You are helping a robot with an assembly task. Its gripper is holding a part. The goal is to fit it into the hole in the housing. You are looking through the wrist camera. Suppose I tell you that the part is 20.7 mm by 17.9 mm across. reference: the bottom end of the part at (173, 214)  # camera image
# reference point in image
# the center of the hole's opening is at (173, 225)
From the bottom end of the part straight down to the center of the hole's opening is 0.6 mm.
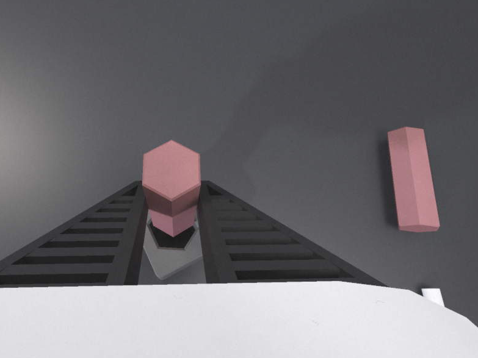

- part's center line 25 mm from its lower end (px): (172, 198)
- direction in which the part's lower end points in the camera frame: [-0.04, 0.45, 0.89]
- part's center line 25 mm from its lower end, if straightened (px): (173, 201)
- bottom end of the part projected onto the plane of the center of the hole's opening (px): (173, 214)
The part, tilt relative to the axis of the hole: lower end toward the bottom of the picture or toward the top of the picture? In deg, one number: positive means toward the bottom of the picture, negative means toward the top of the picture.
3
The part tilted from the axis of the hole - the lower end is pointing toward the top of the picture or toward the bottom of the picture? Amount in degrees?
3 degrees down
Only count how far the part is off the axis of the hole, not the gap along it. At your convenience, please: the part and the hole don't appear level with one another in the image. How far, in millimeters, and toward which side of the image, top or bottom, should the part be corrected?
Toward the bottom, 5.1 mm
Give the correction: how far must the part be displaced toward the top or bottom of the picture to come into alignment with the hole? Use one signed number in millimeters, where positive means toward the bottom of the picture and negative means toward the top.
+5.1 mm
